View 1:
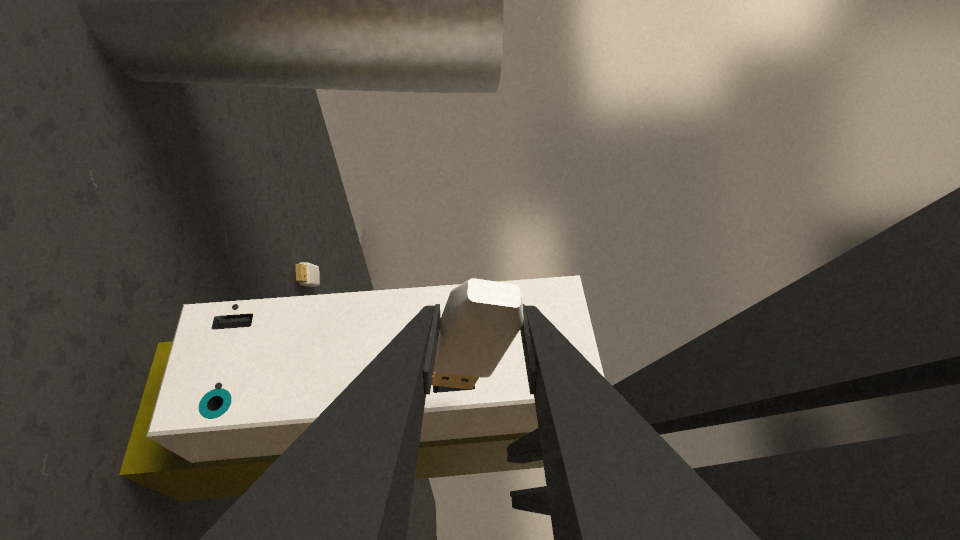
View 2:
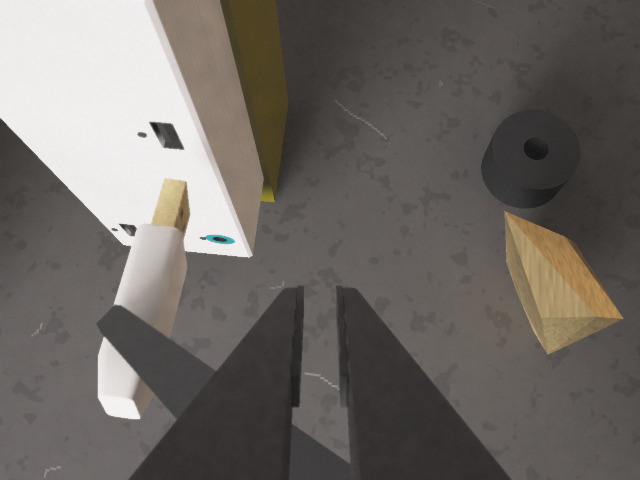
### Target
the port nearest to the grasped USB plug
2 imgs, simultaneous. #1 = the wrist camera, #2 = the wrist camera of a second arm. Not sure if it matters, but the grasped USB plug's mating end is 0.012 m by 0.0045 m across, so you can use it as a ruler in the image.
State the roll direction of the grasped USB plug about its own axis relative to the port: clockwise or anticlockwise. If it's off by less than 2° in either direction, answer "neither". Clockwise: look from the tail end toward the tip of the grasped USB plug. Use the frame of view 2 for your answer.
Clockwise
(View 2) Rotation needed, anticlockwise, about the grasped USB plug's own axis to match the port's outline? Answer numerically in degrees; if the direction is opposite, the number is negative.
5
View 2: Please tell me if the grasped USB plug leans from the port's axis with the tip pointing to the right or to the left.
Right
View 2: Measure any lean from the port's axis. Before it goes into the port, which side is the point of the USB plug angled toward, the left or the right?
It's angled toward the right.
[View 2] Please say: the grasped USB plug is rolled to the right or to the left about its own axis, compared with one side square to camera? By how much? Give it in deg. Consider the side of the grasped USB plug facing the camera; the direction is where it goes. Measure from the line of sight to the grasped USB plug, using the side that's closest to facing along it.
Left, 13°
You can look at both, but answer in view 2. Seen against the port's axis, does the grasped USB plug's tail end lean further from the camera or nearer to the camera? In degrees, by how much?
Nearer, 14°
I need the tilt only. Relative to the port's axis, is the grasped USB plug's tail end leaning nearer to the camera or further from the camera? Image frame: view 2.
Nearer
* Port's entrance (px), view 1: (453, 383)
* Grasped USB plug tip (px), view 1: (451, 380)
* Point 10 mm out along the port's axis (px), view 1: (452, 369)
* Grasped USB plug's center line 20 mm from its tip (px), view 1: (467, 346)
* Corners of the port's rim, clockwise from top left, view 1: (432, 377), (473, 373), (475, 389), (433, 393)
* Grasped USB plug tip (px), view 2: (177, 196)
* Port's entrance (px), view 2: (167, 136)
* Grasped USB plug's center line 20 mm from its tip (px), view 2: (154, 282)
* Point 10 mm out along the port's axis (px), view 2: (158, 180)
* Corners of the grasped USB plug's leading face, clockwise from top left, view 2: (164, 176), (187, 180), (190, 214), (169, 211)
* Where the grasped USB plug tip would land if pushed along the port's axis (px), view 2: (188, 139)
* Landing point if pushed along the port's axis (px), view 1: (453, 397)
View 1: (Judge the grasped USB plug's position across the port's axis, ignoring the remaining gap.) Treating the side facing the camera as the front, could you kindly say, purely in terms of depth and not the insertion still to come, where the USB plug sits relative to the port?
In front of it
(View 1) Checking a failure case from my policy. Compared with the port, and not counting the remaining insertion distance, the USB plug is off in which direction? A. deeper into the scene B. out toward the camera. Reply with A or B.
B
